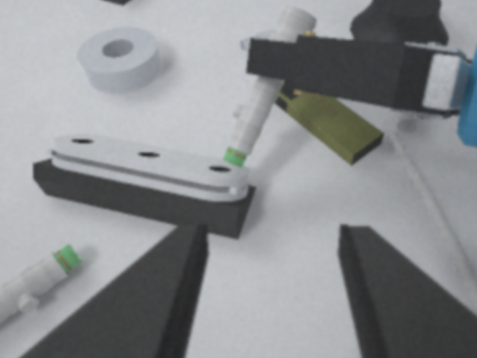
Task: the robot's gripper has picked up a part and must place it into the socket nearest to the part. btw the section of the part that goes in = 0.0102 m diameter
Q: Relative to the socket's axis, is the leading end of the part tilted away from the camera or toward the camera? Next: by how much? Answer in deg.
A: Toward, 9.8°
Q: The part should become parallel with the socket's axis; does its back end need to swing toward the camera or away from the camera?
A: Toward
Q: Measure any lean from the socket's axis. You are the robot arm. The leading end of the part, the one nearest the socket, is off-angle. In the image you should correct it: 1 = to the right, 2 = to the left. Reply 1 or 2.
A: 1
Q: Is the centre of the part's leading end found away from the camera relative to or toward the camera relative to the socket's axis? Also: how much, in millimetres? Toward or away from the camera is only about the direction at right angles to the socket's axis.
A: Unclear from this view: probably between 8.0 mm toward and 5.0 mm away. A closer look or another angle would help.
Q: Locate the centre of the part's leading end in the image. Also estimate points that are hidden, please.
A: (232, 163)
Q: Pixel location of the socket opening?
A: (219, 168)
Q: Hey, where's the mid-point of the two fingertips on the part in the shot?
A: (270, 59)
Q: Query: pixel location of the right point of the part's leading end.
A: (241, 167)
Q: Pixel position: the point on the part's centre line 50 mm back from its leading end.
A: (276, 67)
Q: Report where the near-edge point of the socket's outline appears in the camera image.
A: (219, 172)
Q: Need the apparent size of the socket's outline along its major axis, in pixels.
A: 22 px
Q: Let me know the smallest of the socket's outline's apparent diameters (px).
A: 6 px
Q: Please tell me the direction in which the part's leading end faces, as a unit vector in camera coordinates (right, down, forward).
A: [-0.42, 0.91, 0.00]
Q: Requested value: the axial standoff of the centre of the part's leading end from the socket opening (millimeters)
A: 4.3 mm
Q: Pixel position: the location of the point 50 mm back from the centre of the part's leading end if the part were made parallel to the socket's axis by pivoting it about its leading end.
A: (246, 56)
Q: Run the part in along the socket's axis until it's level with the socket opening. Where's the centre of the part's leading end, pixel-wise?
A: (231, 172)
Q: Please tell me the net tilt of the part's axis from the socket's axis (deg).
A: 19.9°
